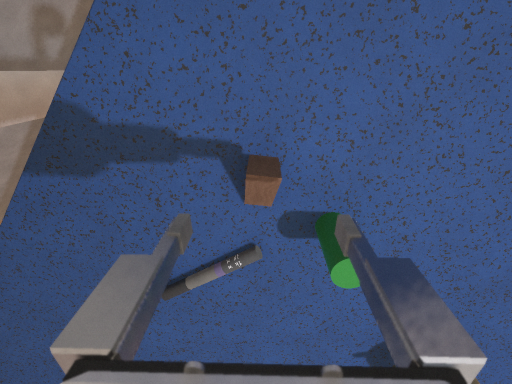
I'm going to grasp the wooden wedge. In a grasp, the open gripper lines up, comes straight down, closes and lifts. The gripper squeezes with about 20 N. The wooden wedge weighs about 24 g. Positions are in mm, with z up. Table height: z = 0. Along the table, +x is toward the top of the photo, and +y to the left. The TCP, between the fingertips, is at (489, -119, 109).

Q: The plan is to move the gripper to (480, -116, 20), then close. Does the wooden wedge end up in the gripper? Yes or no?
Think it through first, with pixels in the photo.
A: Open fingertips: (216, 176) and (305, 176)
Their height above the table: 20 mm
Way in: clear.
The fingers overlap it by 26 mm from their tips.
Width at the pads: 29 mm
Once gripped, the pads press on it about 5° from head-on.
Weight: about 24 g
Center of mass: (261, 180), 6 mm horizontally from the middle of where it's gripped
The pads can hold that.
Answer: Yes

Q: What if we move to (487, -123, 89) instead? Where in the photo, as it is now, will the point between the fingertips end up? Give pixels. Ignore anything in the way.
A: (269, 209)

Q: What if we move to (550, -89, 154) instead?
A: (163, 137)

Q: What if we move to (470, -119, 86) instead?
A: (262, 227)

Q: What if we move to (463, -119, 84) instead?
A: (262, 234)

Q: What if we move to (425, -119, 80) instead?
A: (262, 270)

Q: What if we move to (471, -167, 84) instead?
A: (333, 226)

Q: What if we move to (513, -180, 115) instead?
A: (388, 192)

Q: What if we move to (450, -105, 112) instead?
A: (240, 278)
